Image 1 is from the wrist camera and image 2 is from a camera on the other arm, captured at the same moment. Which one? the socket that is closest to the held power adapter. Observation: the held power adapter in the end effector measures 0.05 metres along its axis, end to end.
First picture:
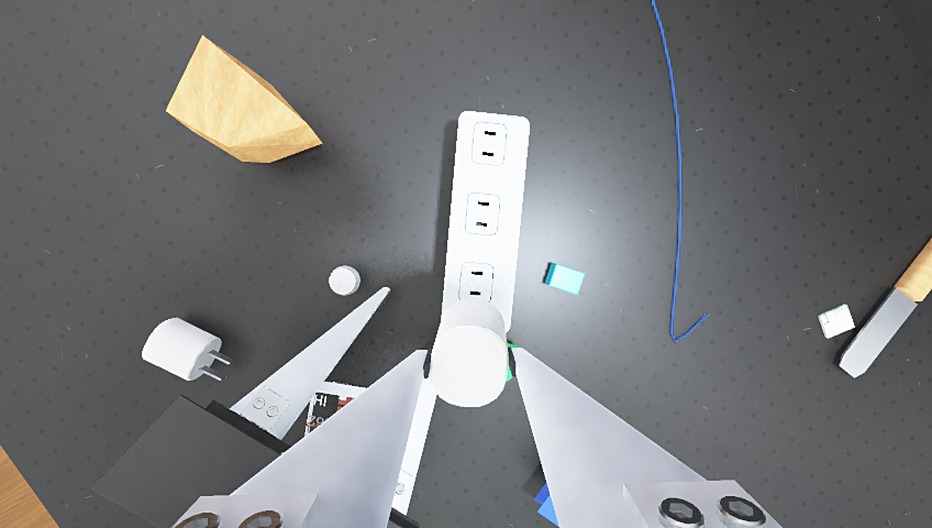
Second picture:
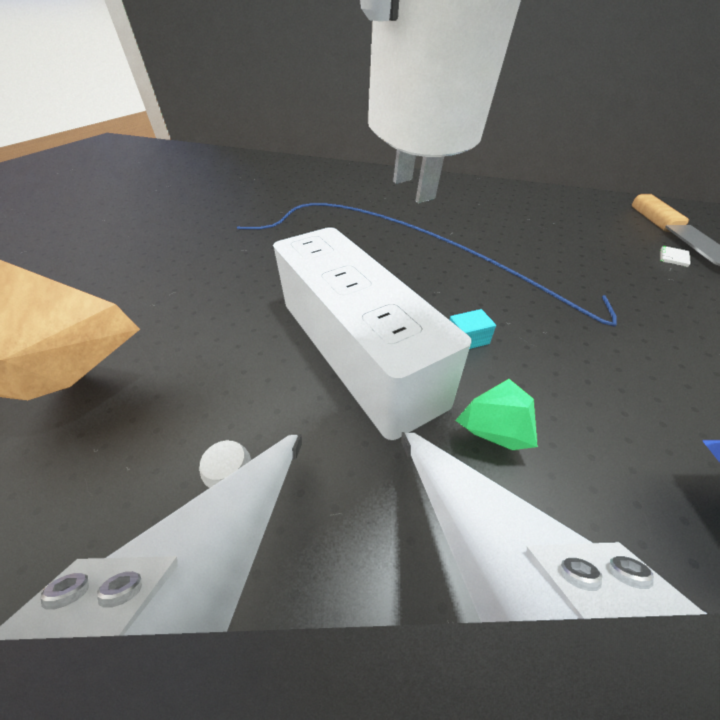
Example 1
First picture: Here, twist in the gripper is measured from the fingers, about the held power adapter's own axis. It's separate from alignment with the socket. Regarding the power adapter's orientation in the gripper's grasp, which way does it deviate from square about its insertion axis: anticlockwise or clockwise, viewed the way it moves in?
Clockwise

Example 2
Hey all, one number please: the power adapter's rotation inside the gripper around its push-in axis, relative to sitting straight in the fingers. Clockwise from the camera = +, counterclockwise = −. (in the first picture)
7.7°

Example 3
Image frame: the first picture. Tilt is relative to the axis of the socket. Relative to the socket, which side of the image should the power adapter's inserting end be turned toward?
Left

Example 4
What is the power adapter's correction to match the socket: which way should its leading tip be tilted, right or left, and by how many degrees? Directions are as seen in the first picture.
Left, 3.0 degrees

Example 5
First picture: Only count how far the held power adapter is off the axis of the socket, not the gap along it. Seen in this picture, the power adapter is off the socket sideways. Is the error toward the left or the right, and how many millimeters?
Toward the left, 3.8 mm

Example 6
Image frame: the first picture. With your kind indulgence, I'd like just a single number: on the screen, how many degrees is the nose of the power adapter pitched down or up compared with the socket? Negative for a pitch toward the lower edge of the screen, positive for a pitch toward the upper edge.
+8.6°

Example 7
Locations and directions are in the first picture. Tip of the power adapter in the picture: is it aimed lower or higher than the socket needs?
higher

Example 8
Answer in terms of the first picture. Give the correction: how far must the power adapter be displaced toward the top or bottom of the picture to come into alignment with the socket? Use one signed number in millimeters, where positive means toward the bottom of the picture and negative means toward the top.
-10.6 mm
